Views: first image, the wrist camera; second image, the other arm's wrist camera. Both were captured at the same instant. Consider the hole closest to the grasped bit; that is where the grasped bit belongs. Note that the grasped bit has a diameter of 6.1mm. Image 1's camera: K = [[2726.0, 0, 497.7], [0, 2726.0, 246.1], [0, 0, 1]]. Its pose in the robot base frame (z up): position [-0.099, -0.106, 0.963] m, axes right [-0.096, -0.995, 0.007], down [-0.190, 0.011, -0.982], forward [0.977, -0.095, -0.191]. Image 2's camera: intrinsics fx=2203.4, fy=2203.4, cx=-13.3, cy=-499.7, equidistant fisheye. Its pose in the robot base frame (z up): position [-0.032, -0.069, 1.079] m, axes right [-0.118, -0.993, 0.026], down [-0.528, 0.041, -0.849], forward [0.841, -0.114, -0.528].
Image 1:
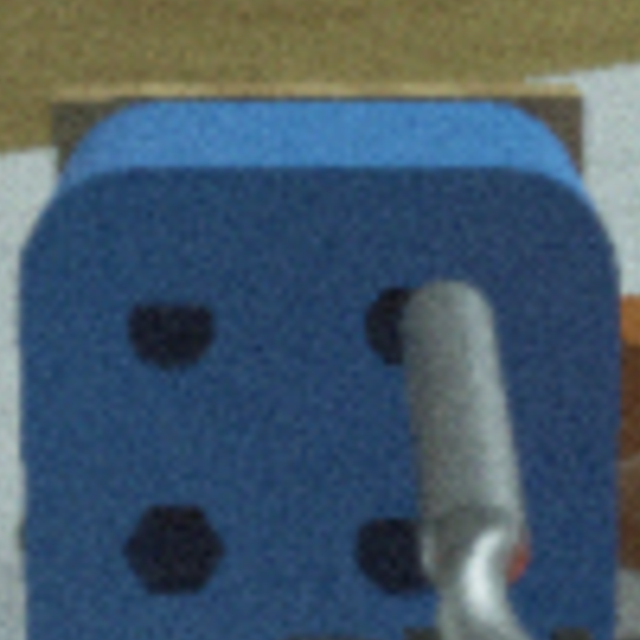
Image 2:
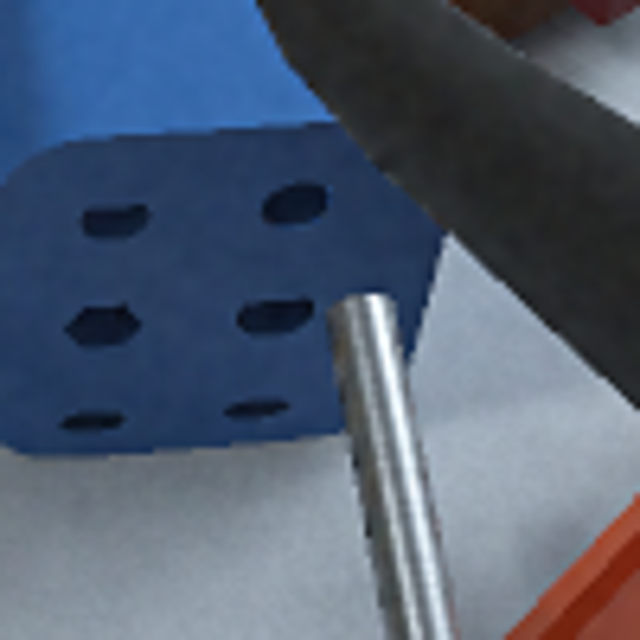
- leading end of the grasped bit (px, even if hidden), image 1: (445, 319)
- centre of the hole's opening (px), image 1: (407, 326)
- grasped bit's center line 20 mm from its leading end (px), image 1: (462, 446)
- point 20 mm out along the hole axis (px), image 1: (416, 393)
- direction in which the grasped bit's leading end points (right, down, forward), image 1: [-0.07, -0.36, 0.93]
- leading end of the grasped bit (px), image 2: (357, 305)
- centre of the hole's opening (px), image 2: (296, 206)
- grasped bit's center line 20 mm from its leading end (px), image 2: (398, 510)
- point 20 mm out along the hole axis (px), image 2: (338, 376)
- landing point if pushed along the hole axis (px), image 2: (324, 178)
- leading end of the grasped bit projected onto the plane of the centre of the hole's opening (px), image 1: (436, 274)

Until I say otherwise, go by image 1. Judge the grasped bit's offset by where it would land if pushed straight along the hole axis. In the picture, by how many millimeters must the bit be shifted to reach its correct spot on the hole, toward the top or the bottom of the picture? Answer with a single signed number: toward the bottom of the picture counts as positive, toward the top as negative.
+4 mm

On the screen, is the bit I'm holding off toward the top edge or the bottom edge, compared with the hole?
top

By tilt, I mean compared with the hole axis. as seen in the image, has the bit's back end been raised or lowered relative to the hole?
it's been lowered.

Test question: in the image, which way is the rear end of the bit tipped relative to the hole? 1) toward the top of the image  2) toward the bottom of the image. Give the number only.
2
